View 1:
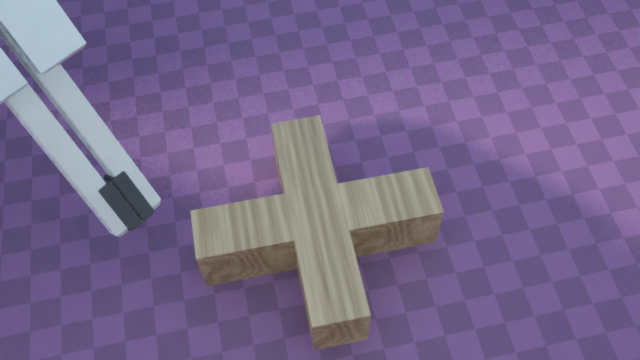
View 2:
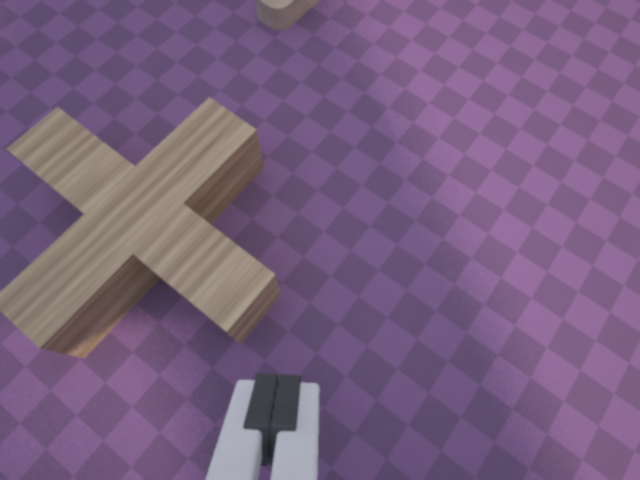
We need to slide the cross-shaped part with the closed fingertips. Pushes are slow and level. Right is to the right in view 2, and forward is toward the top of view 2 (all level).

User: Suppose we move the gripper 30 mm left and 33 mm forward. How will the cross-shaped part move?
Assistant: It slides along with almost no turn.
